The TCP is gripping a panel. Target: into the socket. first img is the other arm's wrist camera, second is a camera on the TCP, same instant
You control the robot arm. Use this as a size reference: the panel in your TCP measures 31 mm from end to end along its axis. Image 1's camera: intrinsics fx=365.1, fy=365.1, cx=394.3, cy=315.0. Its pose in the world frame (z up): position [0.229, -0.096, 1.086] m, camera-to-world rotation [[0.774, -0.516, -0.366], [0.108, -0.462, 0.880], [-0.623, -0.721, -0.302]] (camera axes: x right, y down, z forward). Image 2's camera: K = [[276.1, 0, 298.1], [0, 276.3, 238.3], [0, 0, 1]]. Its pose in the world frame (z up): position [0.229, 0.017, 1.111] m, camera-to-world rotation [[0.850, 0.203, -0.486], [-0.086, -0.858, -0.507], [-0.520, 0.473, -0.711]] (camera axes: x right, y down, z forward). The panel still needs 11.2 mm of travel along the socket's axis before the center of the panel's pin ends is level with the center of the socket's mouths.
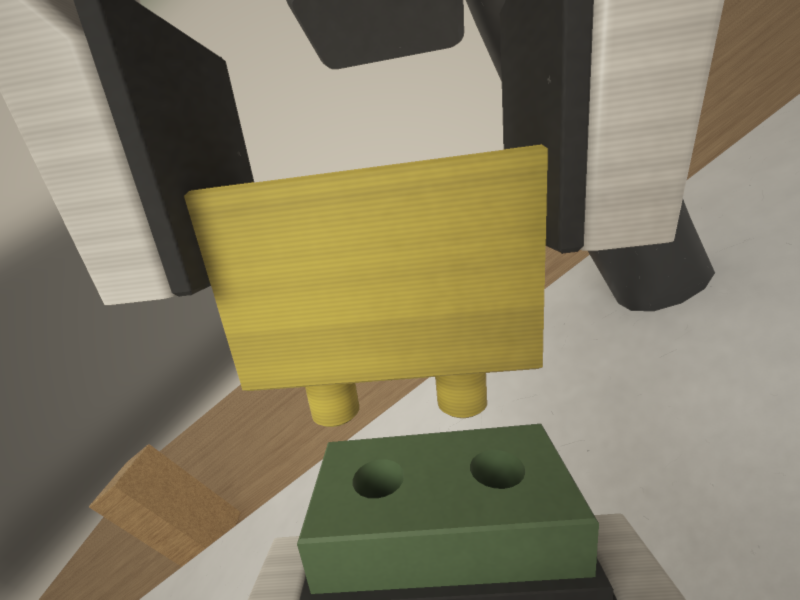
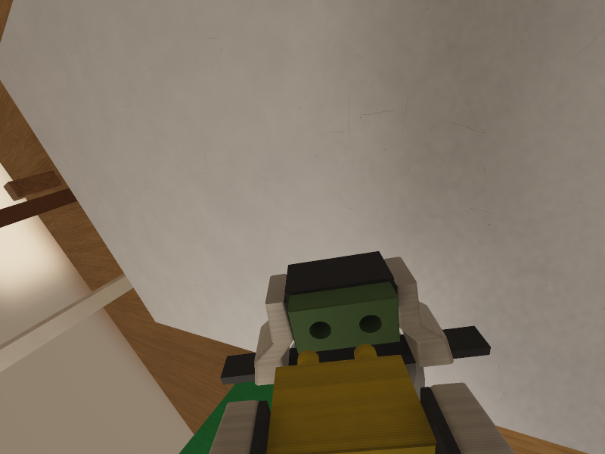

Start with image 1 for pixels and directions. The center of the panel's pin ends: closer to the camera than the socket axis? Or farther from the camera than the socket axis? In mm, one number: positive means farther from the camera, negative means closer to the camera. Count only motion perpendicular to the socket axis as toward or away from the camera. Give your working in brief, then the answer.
Image 1: leading end at [398, 410], socket at [437, 472]
Image 2: leading end at [336, 353], socket at [345, 327]
Let g be the gap along the axis, d the offset away from image 1's camera, and s the offset to the right in image 1
s ≈ -4.3 mm
In image 1 it looks 8.2 mm out along the axis: 0.74 g + 0.68 d + 0.03 s = 8.2
In image 2 it looks 7.3 mm out along the axis: 0.66 g - 0.75 d - 0.01 s = 7.3
Solving: g = 11.1 mm, d = 0.1 mm
Answer: 0.1

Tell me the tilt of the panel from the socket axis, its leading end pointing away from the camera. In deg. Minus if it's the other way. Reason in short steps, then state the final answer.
Leading end at [398, 410]
30 mm back along its center line: [367, 179]
If it were straight, that would be at [365, 180]
The difference has a component of 0.3 px closer to the camera
At about 0.54 px/mm, that's 0.3 / 0.54 = 0.6 mm
Its tail end leans asin(0.6 / 30) = 1° that way, so its leading end points farther from the camera
Answer: 1

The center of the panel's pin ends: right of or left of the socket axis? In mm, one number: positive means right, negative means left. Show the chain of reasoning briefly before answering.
Leading end at [398, 410], socket at [437, 472]
Gap along the axis ≈ 11.2 mm
Pushed straight in, it lands at [407, 475]
Its miss has a component of 29.2 px left
Scale that way ≈ 6.79 px/mm
Offset = 29.2 / 6.79 = 4.3 mm
Answer: -4.3

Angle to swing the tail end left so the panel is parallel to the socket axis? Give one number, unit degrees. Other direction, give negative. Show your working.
Leading end at [398, 410]
30 mm back along its center line: [367, 179]
If it were straight, that would be at [365, 180]
The difference has a component of 1.9 px right
At about 9.03 px/mm, that's 1.9 / 9.03 = 0.2 mm
Its tail end leans asin(0.2 / 30) = 0° that way
Answer: 0

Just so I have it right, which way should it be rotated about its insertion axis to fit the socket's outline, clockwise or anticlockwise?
Anticlockwise

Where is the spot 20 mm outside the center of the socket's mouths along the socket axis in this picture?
[423, 349]

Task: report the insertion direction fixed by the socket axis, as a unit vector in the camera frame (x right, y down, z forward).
[0.13, 0.94, 0.32]

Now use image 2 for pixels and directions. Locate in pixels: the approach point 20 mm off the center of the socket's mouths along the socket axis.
[354, 376]

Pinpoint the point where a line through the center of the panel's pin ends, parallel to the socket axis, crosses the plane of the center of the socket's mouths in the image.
[332, 328]

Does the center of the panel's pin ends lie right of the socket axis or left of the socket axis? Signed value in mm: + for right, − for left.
-4.3

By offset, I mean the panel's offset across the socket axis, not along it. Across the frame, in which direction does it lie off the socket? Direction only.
left
